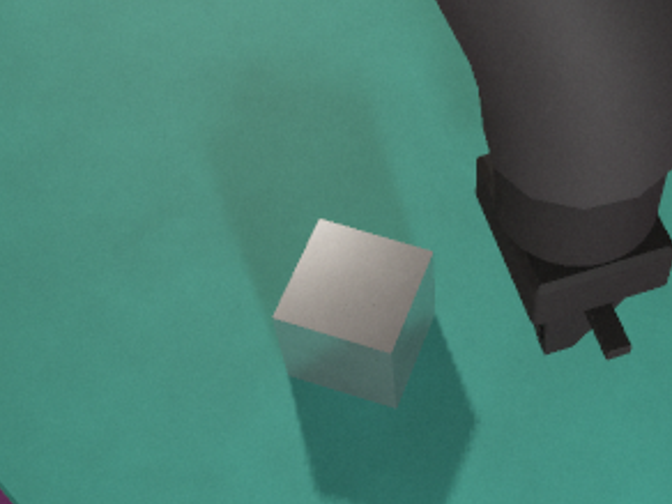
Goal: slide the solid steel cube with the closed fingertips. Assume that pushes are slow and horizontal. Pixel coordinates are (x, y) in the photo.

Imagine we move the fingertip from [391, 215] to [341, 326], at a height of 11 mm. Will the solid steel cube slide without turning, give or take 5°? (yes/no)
no
